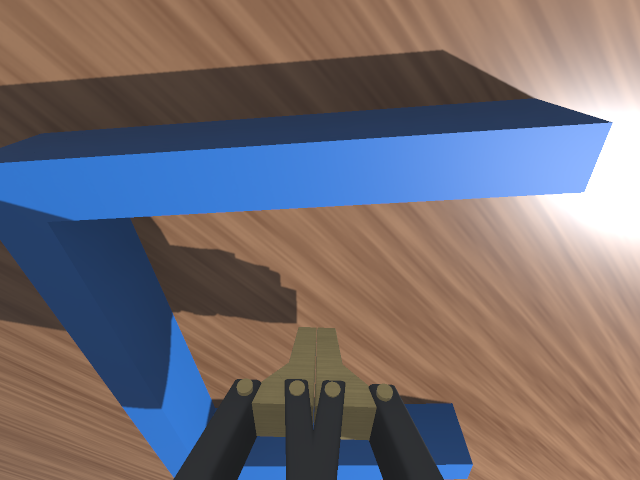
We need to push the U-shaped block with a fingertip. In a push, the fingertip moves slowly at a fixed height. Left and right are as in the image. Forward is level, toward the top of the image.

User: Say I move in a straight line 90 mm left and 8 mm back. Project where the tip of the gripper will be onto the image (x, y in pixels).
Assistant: (88, 354)

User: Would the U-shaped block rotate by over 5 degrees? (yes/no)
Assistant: no
